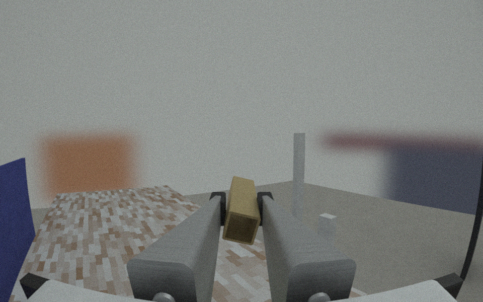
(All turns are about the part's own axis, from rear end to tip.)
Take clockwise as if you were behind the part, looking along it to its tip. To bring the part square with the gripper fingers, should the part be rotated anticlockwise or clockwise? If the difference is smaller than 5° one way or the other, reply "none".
anticlockwise
